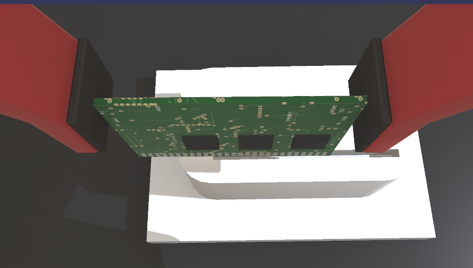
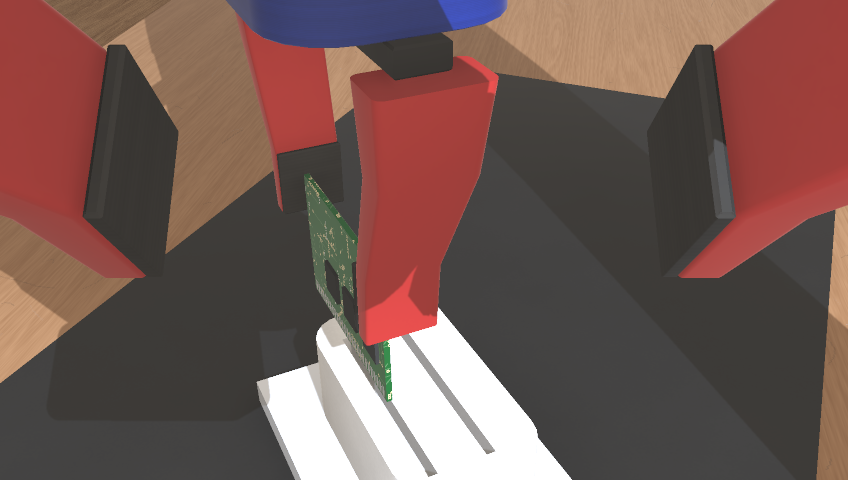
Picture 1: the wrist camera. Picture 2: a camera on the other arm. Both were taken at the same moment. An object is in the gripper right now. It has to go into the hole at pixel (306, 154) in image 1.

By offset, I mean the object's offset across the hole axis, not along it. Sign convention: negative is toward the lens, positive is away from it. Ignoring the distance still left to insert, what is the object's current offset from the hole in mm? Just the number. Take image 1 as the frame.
-6.7
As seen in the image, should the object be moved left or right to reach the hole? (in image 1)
Right
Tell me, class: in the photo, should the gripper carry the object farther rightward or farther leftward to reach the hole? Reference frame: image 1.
It should carry it farther rightward.
